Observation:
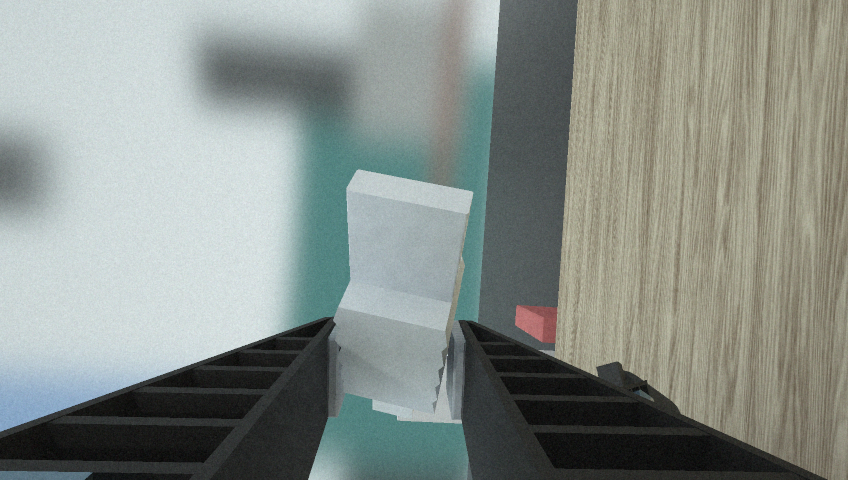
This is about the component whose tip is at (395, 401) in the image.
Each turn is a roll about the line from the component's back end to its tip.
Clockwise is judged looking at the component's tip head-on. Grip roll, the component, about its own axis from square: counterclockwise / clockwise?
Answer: Counterclockwise
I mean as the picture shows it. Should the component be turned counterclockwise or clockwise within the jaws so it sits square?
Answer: Counterclockwise
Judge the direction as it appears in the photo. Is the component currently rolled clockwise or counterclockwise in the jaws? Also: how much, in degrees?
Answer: Clockwise, 12.5°
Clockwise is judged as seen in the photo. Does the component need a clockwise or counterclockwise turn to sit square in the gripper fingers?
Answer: Counterclockwise
